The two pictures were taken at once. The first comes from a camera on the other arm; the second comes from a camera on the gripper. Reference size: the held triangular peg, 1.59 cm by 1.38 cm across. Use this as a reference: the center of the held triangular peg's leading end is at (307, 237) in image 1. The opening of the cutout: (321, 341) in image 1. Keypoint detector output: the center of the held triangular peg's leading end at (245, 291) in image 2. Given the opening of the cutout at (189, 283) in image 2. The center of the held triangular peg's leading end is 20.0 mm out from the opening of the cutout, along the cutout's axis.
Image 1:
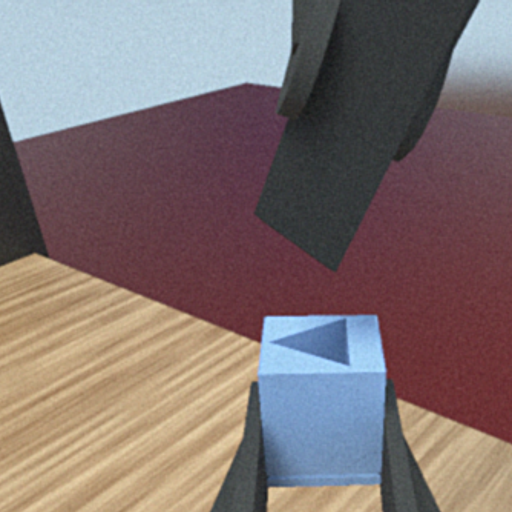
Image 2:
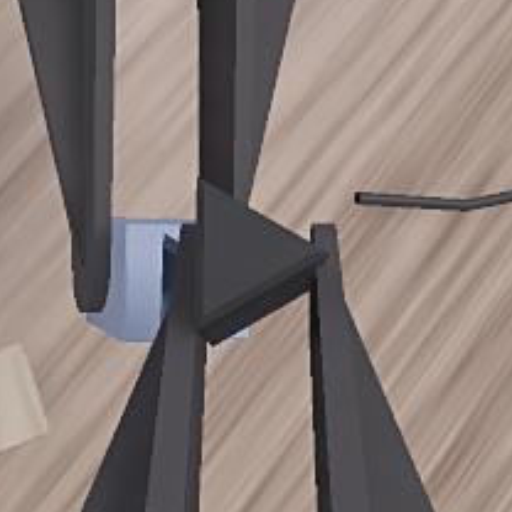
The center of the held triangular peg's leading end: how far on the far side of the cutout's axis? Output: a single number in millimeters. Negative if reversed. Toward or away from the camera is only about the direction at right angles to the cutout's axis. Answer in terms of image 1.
-1
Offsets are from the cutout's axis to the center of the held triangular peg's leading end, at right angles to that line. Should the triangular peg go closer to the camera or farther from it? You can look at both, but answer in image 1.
Farther
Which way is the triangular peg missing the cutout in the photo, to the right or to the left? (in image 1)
It's missing it to the left.
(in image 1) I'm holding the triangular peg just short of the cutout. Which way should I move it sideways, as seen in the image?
Right.
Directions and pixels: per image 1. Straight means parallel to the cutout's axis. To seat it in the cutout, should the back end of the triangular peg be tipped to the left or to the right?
left
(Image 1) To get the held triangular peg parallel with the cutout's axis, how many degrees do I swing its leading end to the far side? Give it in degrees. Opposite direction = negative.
-12
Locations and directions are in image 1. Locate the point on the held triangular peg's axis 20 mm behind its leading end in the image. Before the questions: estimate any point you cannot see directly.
(357, 124)
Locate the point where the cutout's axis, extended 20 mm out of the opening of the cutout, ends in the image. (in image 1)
(319, 234)
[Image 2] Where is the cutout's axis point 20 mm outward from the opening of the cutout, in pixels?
(233, 297)
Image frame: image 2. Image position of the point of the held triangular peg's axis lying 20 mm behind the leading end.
(243, 277)
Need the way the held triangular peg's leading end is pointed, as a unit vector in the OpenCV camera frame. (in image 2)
[-0.04, 0.16, 0.99]
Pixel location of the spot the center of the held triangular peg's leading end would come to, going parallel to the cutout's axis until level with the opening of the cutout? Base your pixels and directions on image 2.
(201, 278)
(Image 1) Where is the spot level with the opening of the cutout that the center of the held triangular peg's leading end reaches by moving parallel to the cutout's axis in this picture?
(310, 343)
